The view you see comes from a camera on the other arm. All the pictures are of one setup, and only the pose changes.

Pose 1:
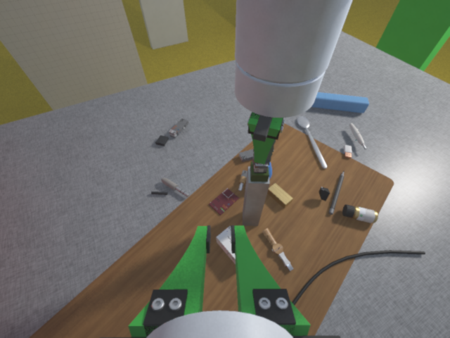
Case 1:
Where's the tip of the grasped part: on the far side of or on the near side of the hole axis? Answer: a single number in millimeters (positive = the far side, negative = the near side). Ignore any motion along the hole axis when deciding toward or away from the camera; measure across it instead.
0.0
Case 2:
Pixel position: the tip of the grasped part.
(260, 167)
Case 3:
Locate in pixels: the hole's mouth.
(259, 168)
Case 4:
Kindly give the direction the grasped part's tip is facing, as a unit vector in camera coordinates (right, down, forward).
[0.01, 0.61, 0.80]

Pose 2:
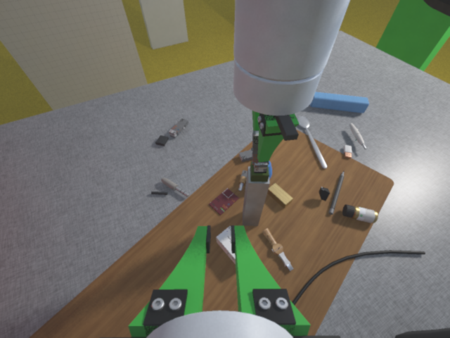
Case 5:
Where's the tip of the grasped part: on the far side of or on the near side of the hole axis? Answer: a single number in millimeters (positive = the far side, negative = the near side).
0.0
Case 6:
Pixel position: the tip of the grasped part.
(260, 167)
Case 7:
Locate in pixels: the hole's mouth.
(259, 168)
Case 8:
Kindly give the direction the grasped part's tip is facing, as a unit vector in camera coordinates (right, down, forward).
[0.08, 0.65, 0.76]

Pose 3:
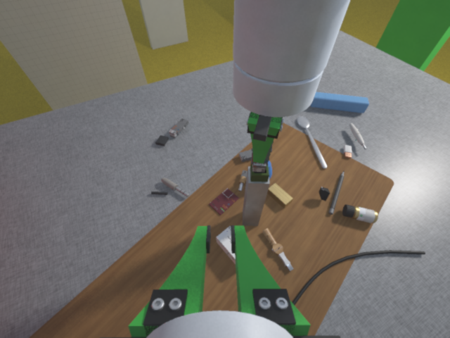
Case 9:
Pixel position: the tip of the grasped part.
(258, 167)
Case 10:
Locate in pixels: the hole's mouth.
(259, 168)
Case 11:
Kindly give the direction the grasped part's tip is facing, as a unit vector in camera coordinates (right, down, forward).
[0.01, 0.60, 0.80]

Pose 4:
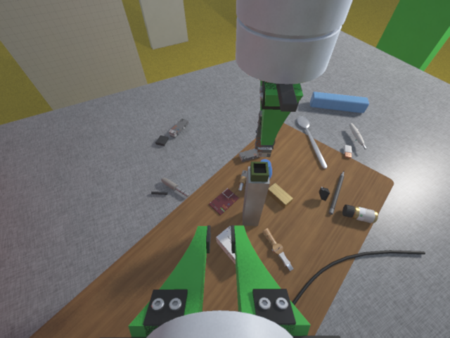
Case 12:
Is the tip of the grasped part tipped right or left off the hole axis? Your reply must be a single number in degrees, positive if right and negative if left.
0
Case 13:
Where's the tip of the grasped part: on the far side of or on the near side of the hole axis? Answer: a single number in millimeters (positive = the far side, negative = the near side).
0.0
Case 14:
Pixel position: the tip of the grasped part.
(263, 152)
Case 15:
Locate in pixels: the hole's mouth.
(259, 168)
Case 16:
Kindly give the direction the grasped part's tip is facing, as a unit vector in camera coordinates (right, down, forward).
[0.01, 0.61, 0.80]

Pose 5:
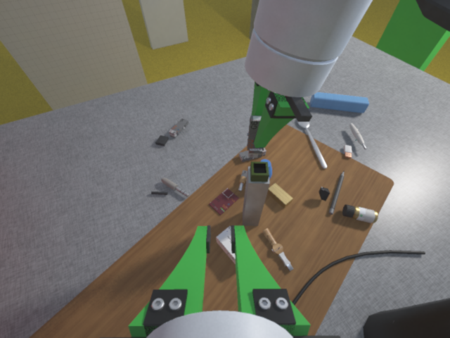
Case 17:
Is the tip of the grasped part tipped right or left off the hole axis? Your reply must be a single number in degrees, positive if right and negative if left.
0
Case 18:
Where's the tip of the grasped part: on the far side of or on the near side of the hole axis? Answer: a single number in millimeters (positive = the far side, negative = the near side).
12.1
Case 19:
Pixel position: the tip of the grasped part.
(254, 153)
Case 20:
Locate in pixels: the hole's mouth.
(259, 168)
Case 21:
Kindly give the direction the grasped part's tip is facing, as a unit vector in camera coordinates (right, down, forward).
[0.01, 0.61, 0.80]

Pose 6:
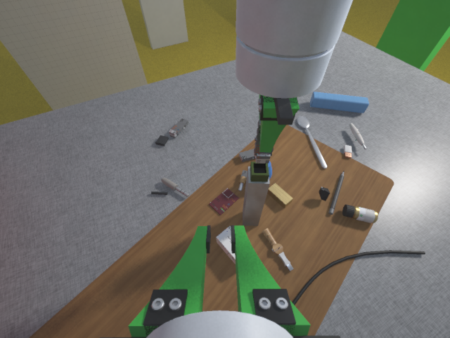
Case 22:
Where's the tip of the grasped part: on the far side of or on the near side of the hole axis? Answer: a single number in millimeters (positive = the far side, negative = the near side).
0.0
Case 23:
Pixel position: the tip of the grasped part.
(261, 158)
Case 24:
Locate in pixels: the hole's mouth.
(259, 168)
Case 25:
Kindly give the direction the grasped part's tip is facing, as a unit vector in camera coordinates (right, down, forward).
[0.01, 0.61, 0.80]
